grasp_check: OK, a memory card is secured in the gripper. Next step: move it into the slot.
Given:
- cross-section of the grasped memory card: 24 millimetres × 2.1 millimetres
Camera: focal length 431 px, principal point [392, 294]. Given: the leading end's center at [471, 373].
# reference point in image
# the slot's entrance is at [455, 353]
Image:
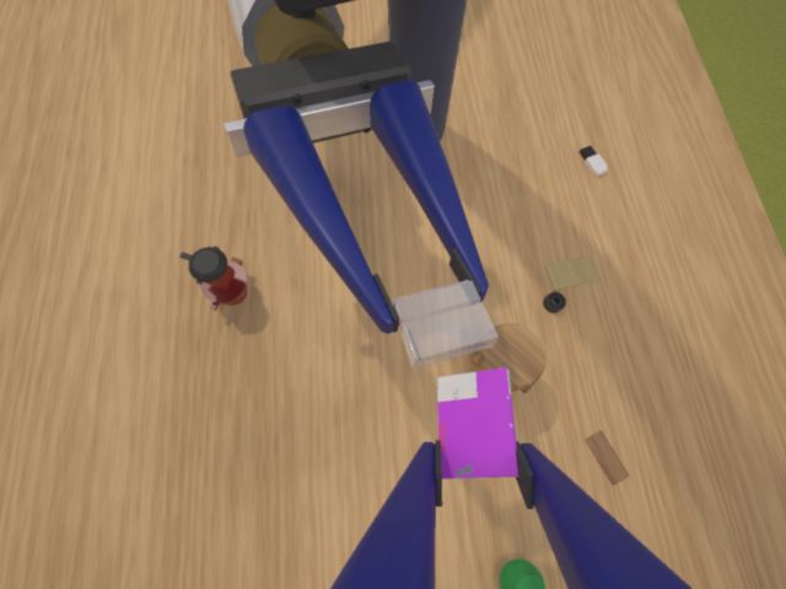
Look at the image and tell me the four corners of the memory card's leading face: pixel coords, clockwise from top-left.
[437, 377], [506, 367], [508, 369], [439, 378]

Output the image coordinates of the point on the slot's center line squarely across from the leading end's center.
[464, 375]

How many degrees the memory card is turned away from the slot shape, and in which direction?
31.8° counterclockwise

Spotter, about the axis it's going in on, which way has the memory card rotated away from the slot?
Counterclockwise

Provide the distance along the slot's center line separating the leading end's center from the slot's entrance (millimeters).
8.3

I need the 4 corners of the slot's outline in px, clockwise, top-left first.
[421, 360], [490, 341], [488, 345], [420, 364]

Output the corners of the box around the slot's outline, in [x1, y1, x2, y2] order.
[420, 341, 490, 364]

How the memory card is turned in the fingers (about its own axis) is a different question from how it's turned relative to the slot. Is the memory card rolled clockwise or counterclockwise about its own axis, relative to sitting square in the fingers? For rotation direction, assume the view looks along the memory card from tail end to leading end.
Counterclockwise

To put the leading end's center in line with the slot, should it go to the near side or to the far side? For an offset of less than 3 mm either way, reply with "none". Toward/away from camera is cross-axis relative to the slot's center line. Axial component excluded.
none

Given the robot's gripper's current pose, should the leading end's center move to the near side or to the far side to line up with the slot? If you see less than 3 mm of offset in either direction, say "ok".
ok

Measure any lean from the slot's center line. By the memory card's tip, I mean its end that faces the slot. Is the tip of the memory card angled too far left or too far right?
Too far right

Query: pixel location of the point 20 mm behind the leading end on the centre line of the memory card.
[475, 435]

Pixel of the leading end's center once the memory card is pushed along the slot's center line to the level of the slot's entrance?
[462, 351]

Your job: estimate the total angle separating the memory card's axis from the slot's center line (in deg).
18.6
